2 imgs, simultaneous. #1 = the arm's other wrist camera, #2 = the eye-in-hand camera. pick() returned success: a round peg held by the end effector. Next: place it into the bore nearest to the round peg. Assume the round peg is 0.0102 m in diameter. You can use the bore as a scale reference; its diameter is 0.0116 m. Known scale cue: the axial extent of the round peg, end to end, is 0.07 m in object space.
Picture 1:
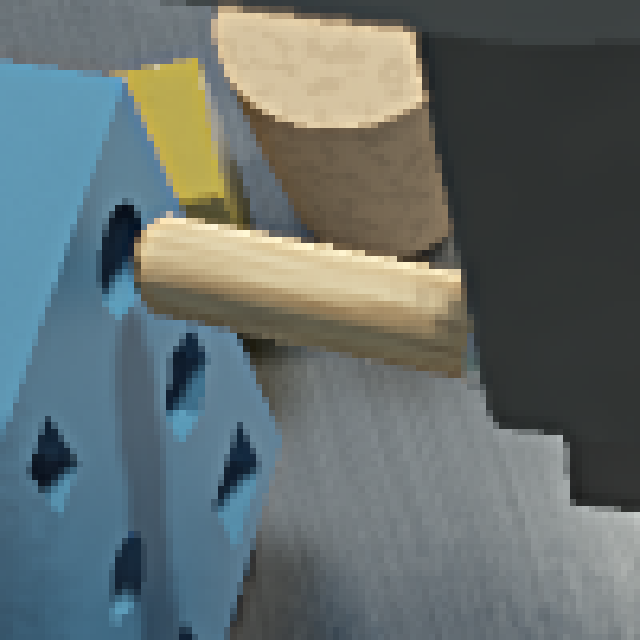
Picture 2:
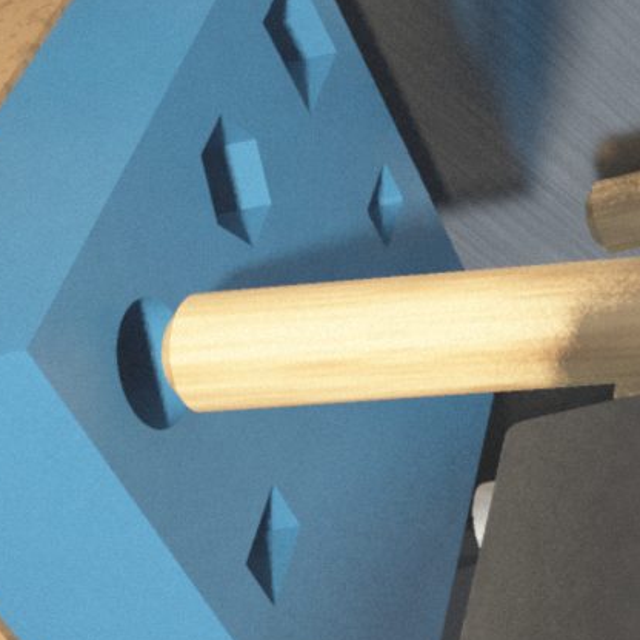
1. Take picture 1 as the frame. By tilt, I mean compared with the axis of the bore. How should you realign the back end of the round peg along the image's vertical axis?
Tilt it up

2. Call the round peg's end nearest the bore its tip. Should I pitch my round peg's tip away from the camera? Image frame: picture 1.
No.

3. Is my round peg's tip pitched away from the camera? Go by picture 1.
Yes.
